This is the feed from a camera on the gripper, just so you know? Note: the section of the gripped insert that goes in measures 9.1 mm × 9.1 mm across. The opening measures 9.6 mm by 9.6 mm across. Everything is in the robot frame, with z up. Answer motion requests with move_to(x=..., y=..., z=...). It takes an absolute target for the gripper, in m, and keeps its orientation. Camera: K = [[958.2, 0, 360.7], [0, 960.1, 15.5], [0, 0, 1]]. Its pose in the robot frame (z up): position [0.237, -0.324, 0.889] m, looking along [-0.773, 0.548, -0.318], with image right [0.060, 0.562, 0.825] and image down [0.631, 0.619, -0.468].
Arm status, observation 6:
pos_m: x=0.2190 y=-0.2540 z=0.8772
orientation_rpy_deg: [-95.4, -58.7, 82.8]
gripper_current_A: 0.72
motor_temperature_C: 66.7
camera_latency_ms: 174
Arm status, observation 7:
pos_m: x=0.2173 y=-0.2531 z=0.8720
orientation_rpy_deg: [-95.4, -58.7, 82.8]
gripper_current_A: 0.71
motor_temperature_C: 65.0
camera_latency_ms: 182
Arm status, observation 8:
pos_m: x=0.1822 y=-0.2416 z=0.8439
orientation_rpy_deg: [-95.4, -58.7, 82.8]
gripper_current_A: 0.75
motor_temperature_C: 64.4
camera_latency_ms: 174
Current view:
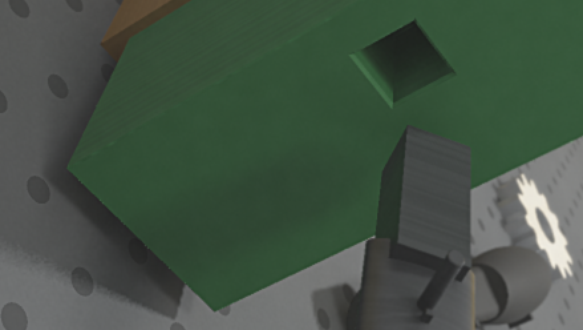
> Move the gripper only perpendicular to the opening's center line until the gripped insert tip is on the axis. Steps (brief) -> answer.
Now at x=0.1822 y=-0.2416 z=0.8439
Move by x=-0.0021 y=-0.0110 z=0.0036
x: 0.1822 - 0.0021 = 0.1801
y: -0.2416 - 0.0110 = -0.2526
z: 0.8439 + 0.0036 = 0.8475
Final answer: move_to(x=0.1801, y=-0.2526, z=0.8475)

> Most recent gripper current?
0.75 A

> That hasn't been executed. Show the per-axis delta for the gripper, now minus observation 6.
x=-0.0368 y=0.0124 z=-0.0333
